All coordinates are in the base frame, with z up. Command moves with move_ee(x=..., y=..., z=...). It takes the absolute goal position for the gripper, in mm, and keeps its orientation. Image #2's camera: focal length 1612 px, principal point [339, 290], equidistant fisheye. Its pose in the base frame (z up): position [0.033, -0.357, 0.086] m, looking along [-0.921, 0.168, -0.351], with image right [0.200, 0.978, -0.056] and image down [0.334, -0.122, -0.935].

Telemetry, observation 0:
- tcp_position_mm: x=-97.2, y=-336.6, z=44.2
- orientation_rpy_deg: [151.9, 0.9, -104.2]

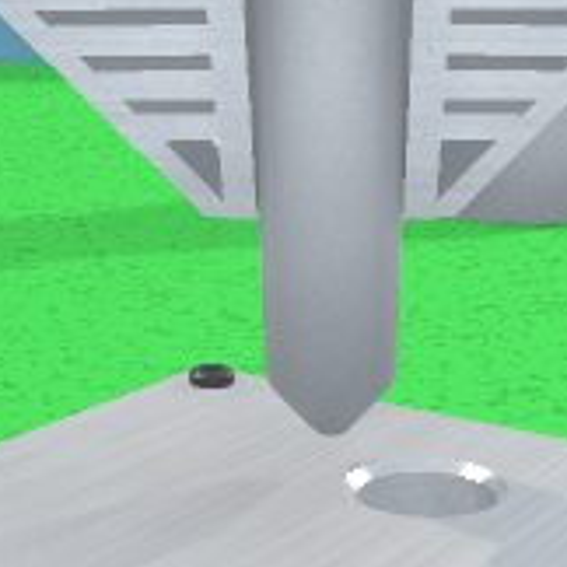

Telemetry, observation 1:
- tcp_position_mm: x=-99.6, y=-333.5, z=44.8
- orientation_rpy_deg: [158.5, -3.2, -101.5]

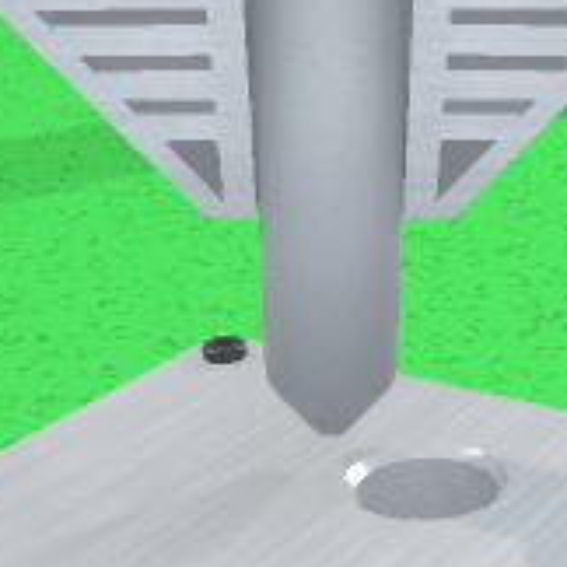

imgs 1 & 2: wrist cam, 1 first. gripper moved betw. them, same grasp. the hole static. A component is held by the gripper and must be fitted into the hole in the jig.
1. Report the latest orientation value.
[158.5, -3.2, -101.5]
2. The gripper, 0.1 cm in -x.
move_ee(x=-100.6, y=-333.5, z=44.8)
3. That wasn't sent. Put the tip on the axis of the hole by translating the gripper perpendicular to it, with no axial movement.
move_ee(x=-90.9, y=-326.1, z=44.8)
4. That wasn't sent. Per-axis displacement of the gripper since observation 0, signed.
x=-2.4, y=3.1, z=0.6
